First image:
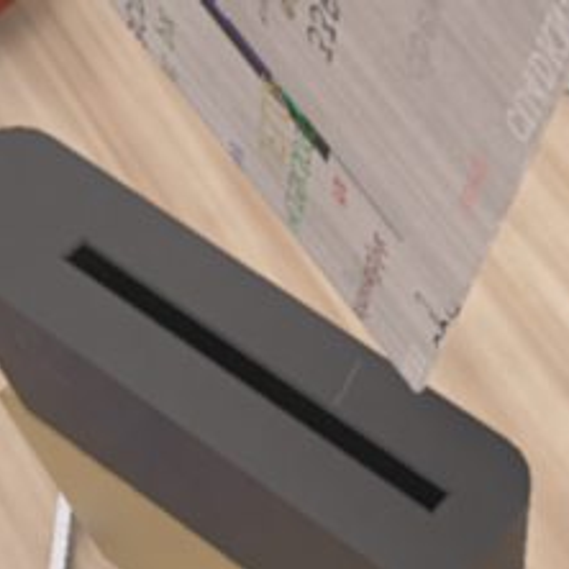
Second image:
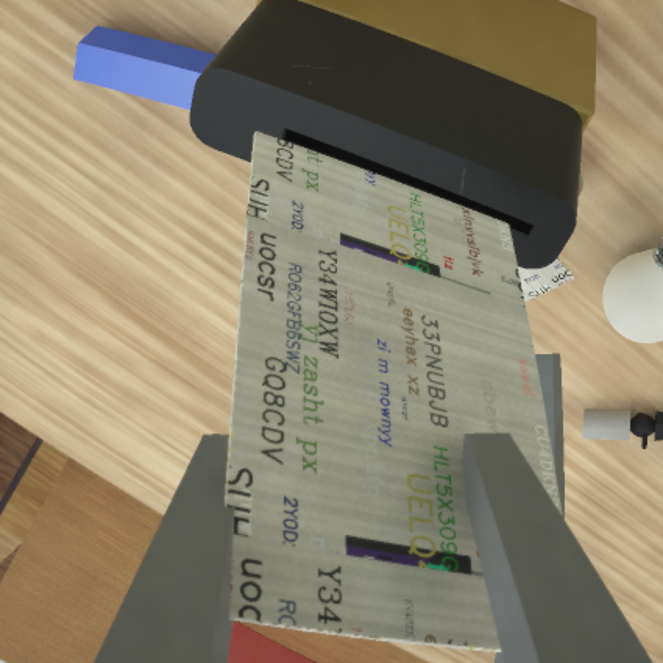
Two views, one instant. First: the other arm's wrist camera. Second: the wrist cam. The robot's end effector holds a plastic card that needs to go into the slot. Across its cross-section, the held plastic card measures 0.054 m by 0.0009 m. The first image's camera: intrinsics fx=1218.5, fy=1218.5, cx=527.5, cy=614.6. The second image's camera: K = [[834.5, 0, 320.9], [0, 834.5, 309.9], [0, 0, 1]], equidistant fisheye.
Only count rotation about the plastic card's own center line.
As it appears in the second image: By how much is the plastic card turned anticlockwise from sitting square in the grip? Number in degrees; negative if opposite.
-25
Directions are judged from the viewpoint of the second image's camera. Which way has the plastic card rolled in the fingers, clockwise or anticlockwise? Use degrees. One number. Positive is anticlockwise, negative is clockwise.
-25
